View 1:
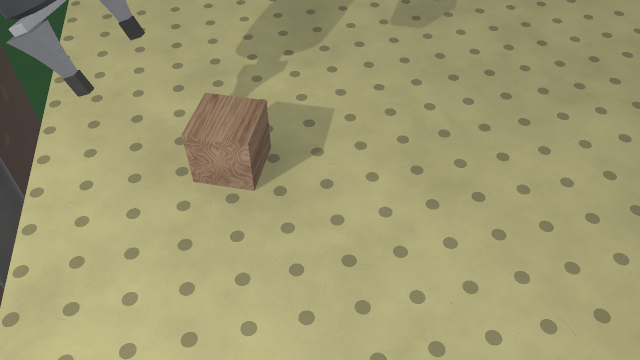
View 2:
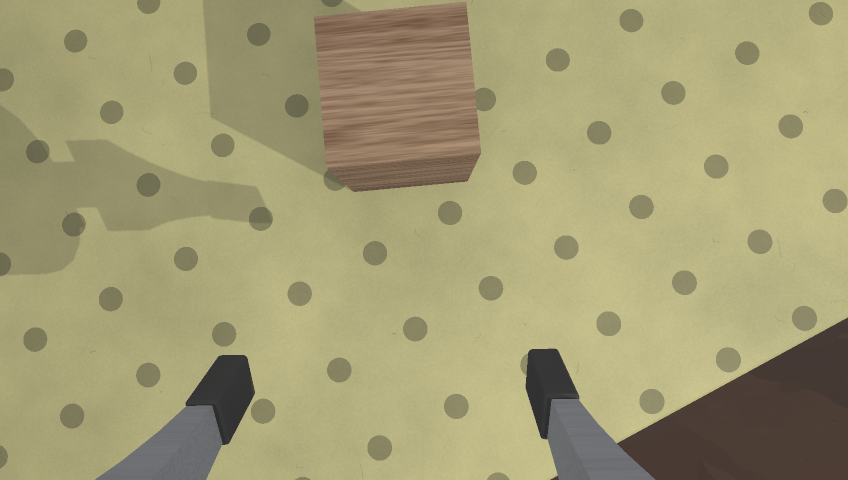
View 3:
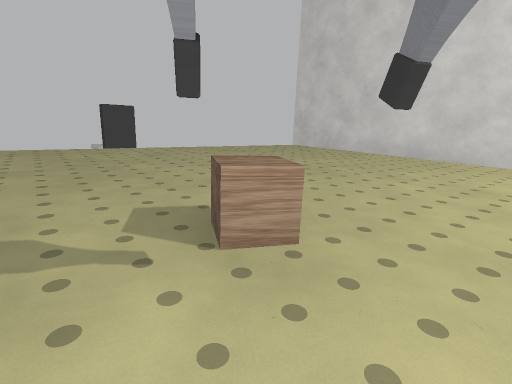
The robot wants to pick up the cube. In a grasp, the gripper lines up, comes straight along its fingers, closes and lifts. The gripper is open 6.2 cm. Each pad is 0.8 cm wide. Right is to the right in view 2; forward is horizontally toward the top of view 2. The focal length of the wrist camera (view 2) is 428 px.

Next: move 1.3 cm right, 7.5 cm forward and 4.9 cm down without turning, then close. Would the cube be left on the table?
Yes.

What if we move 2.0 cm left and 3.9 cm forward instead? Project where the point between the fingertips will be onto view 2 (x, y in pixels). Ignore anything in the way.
[302, 198]

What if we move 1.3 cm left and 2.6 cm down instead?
[350, 349]

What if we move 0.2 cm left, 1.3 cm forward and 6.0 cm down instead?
[397, 294]

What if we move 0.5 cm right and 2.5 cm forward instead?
[412, 261]

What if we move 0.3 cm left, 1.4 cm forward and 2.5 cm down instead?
[387, 300]

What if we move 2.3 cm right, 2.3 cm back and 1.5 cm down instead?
[482, 449]

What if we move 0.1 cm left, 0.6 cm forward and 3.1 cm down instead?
[393, 325]
